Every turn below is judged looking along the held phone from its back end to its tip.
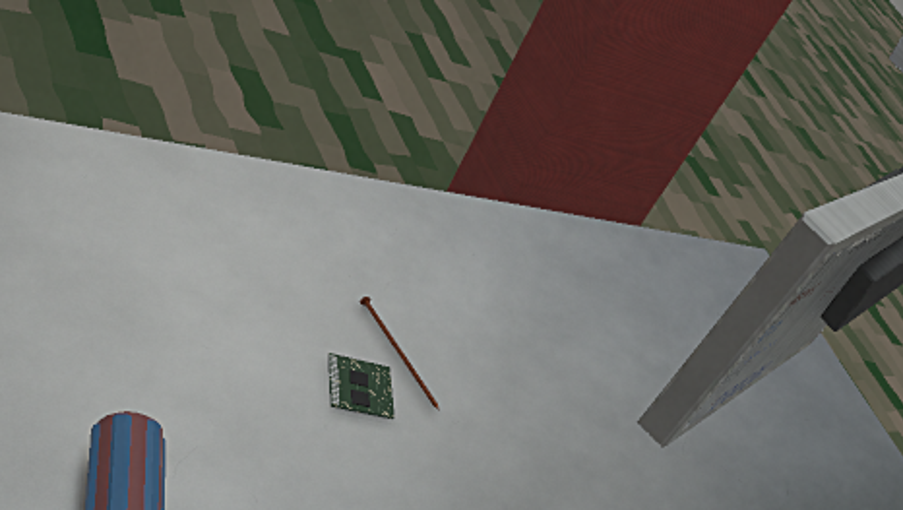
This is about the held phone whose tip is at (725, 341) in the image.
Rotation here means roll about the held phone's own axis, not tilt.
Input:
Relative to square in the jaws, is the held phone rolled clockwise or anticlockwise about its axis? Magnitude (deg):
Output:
0 deg
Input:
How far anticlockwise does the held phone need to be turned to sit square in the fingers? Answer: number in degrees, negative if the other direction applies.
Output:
0
